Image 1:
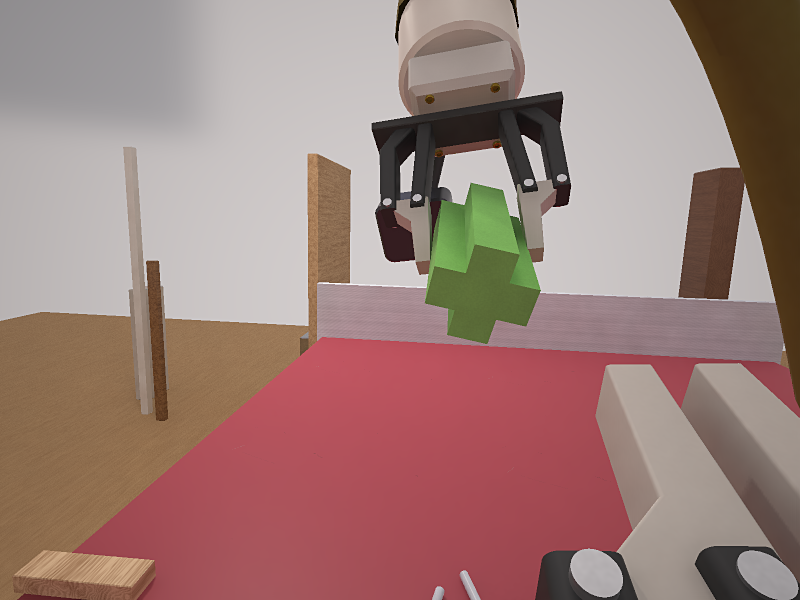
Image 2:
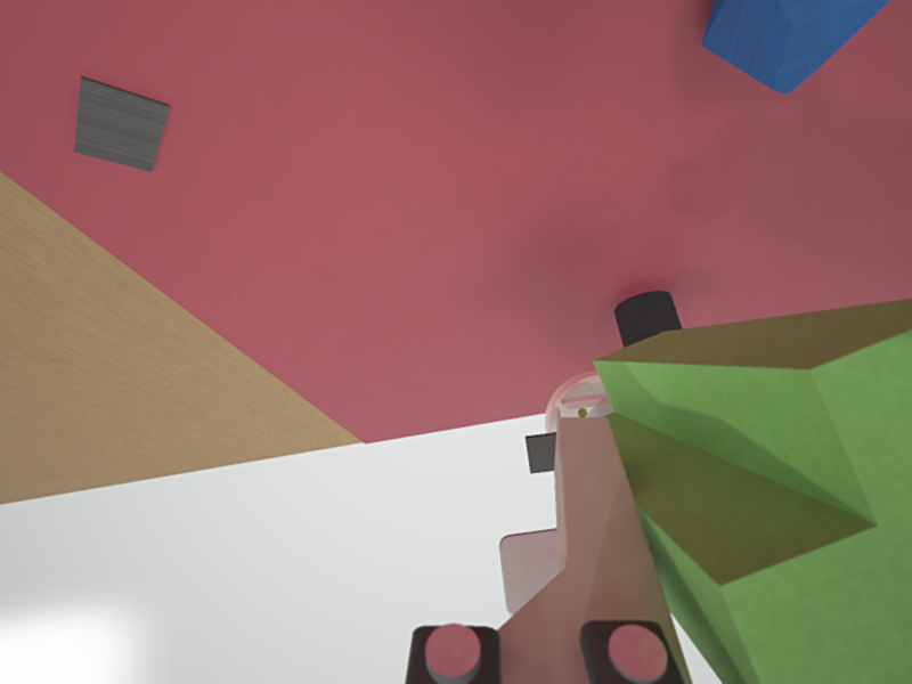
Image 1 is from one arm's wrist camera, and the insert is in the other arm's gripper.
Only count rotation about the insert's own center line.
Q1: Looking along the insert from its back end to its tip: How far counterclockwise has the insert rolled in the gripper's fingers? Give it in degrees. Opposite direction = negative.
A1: 21
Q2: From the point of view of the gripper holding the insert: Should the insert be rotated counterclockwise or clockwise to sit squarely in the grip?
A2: clockwise
